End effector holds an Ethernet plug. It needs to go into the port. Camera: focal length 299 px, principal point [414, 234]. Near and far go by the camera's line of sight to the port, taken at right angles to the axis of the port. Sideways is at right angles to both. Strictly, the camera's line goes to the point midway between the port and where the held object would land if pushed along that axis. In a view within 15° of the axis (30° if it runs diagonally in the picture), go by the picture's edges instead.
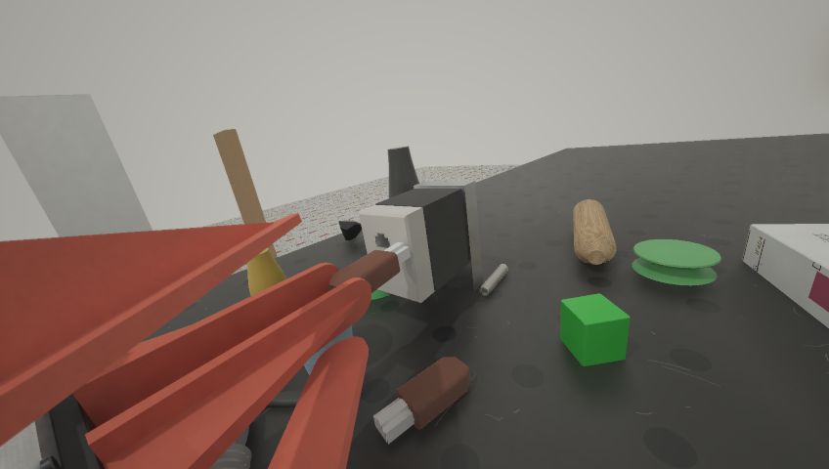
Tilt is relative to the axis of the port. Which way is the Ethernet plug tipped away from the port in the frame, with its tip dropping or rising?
rising
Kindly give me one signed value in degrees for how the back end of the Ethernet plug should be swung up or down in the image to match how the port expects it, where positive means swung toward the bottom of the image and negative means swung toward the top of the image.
-2°
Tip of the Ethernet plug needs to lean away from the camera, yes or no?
No
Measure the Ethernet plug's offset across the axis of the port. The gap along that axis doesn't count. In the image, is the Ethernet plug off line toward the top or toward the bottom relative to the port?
Toward the bottom
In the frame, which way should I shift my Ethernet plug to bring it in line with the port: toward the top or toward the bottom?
top
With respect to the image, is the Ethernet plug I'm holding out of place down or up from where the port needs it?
down
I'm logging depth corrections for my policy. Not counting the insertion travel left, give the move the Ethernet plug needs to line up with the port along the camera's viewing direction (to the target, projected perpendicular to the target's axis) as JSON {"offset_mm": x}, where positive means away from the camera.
{"offset_mm": 14.7}
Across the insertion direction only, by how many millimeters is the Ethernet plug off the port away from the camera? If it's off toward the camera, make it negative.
-14.7 mm
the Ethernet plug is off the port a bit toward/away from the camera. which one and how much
toward, 14.7 mm
